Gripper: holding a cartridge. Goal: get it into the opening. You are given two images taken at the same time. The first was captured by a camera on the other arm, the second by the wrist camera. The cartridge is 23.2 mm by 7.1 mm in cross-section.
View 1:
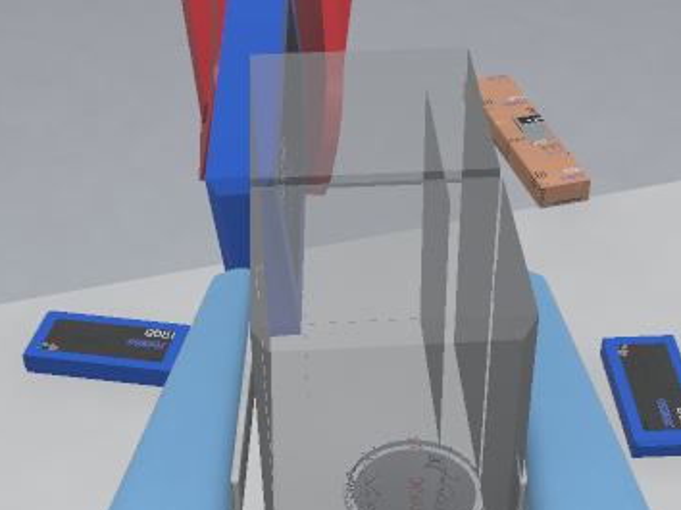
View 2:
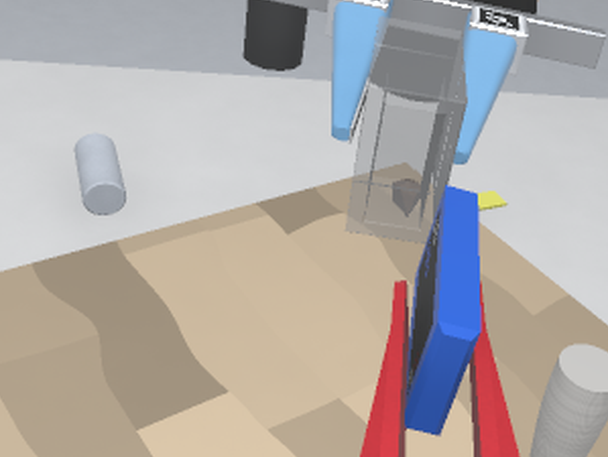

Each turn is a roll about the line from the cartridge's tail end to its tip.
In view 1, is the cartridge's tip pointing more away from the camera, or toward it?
toward
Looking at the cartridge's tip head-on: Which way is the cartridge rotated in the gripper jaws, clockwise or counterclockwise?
counterclockwise
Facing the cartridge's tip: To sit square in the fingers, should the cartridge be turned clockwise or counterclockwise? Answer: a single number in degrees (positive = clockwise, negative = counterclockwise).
17
